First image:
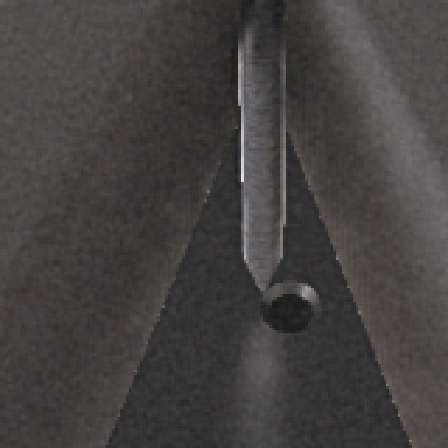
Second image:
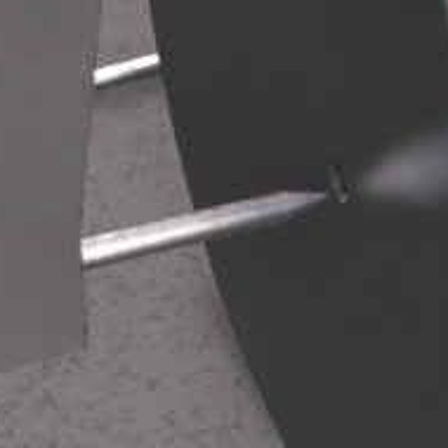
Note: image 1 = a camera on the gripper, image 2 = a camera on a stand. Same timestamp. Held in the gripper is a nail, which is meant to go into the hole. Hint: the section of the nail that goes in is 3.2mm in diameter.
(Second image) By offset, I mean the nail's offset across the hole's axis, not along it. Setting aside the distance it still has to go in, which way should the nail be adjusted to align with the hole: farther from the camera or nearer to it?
Farther

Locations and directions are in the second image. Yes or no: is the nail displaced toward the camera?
Yes

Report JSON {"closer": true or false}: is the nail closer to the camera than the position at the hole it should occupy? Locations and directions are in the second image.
{"closer": true}

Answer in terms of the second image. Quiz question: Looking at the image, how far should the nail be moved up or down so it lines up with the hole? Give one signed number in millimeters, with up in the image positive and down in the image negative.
+1.4 mm
